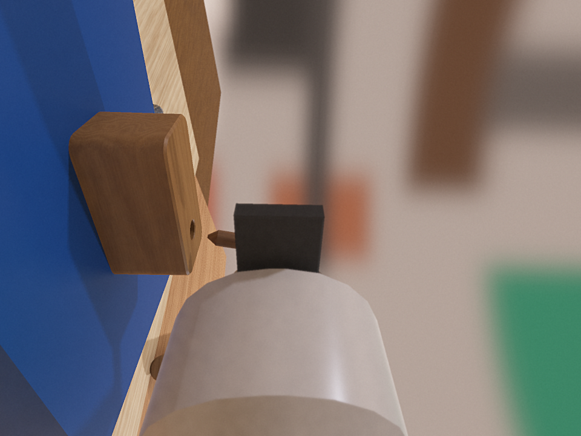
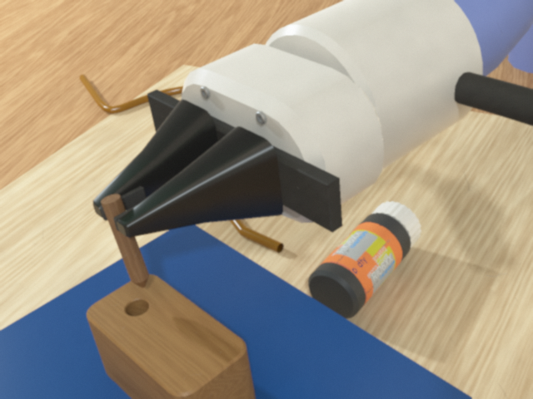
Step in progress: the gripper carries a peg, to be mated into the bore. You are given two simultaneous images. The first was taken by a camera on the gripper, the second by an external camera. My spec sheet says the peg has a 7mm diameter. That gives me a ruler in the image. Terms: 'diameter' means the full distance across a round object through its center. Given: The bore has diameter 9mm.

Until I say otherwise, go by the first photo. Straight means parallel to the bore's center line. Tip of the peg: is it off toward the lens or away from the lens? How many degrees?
Toward the lens, 7°
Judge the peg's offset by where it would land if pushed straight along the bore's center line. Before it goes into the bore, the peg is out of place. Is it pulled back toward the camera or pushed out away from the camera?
Pulled back
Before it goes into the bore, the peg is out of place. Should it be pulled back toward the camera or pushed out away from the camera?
Pushed out
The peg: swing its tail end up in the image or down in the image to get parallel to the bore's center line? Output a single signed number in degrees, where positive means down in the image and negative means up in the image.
-8
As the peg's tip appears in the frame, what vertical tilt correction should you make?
Tip tilted down
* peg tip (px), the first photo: [207, 236]
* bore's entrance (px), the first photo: [192, 230]
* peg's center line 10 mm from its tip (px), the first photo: [230, 239]
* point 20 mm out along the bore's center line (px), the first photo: [238, 230]
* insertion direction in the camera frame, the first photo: [-1.00, -0.02, -0.03]
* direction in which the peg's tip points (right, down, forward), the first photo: [-0.98, -0.17, -0.14]
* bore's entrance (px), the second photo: [137, 307]
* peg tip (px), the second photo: [143, 286]
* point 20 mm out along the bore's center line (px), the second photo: [125, 266]
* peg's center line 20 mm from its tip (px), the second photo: [126, 241]
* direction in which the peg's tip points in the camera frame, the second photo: [0.23, 0.87, 0.44]
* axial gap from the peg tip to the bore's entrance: 7.3 mm
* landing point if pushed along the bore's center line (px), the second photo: [147, 301]
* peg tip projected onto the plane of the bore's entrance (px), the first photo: [190, 235]
